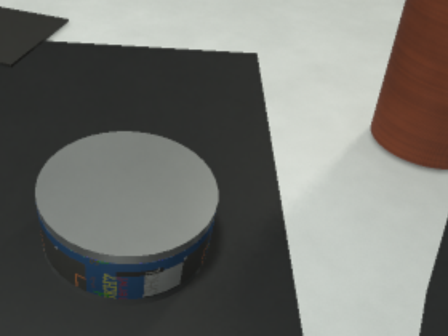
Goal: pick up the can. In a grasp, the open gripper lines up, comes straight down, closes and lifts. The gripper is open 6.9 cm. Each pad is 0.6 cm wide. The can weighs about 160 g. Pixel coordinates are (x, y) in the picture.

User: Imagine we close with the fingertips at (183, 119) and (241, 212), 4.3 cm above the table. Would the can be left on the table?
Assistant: Yes.
